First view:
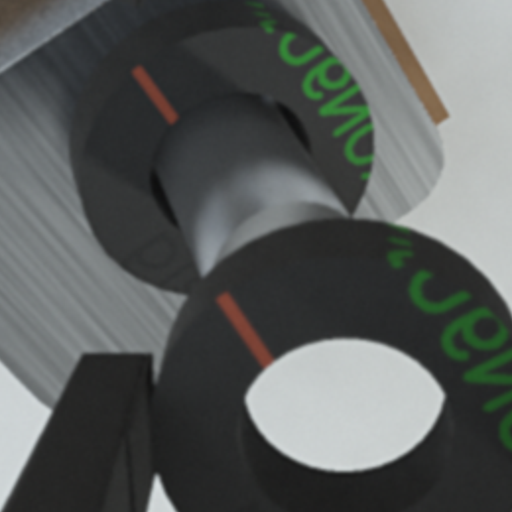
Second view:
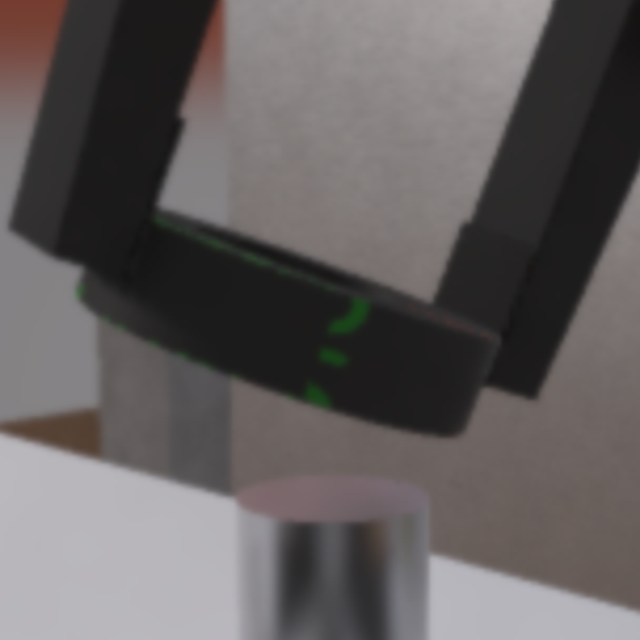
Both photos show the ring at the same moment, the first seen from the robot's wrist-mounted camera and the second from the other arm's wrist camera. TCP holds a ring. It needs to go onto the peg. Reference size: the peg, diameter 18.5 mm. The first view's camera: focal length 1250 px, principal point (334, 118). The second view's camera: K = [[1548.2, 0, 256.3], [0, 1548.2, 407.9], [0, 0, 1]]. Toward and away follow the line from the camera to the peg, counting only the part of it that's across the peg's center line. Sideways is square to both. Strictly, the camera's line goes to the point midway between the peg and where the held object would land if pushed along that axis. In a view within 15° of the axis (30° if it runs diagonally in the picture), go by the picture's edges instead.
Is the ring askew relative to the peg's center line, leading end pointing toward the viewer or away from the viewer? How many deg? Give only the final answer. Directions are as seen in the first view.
Away, 15 degrees
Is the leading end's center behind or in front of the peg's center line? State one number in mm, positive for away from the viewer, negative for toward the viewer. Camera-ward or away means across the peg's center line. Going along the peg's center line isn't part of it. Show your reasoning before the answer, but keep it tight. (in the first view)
The first view: leading end at (344, 384), peg at (289, 272)
The second view: leading end at (270, 362), peg at (331, 497)
Let g be the gap along the axis, d the offset away from the first view's camera, and s the offset to the right in the first view
s ≈ -0.5 mm
In the first view it looks 13.6 mm out along the axis: 0.6 g + 0.8 d = 13.6
In the second view it looks 13.1 mm out along the axis: 0.97 g + 0.15 d - 0.2 s = 13.1
Solving: g = 12.2 mm, d = 7.9 mm
Answer: 7.9
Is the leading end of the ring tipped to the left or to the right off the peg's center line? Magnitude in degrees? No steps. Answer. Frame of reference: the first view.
Right, 14 degrees
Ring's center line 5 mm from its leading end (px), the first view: (344, 409)
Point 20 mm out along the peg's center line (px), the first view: (347, 378)
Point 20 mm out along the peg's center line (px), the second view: (330, 287)
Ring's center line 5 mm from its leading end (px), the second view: (287, 313)
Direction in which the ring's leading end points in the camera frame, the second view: [-0.34, 0.93, 0.15]
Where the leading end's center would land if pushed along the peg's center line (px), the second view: (271, 485)
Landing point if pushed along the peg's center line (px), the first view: (310, 321)
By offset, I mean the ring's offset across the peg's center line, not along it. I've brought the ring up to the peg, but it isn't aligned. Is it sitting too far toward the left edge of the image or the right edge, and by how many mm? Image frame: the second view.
The left edge, 5.8 mm
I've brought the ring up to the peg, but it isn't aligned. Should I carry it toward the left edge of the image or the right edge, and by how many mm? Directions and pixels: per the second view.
The right edge, 5.8 mm
